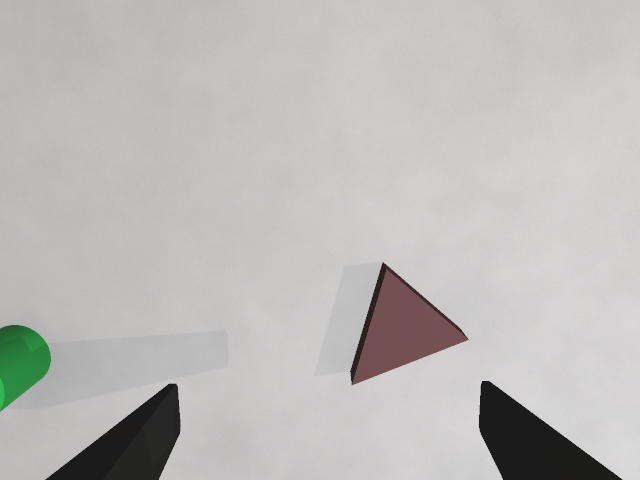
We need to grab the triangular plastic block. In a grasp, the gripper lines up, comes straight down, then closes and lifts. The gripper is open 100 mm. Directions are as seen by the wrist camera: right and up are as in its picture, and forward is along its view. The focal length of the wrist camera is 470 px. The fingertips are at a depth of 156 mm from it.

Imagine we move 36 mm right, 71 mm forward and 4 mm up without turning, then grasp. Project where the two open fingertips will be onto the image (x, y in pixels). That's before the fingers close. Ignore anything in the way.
[296, 345] and [504, 343]

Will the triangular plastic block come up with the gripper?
Yes.

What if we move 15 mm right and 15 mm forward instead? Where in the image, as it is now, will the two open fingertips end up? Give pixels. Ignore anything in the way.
[233, 391] and [507, 389]

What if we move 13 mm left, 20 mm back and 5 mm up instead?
[115, 415] and [459, 412]

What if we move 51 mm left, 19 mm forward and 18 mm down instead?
[57, 435] and [324, 434]

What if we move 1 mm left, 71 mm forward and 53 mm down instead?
[221, 463] and [428, 462]
